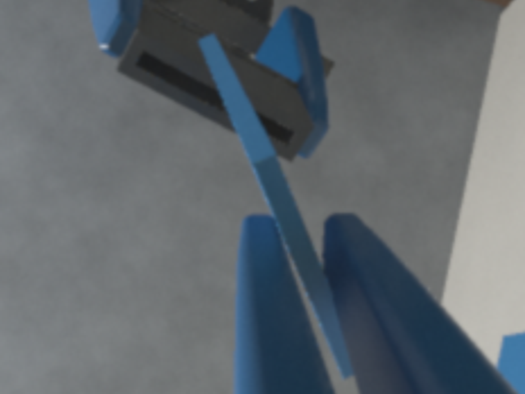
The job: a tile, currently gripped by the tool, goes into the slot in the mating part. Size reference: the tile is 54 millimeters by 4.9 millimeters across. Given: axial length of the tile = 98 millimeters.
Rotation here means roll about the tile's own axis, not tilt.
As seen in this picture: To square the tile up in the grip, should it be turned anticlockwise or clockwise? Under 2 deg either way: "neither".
Clockwise
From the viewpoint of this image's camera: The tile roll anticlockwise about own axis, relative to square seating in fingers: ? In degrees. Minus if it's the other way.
23
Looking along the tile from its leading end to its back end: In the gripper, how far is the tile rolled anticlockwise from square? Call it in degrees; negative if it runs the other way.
-23
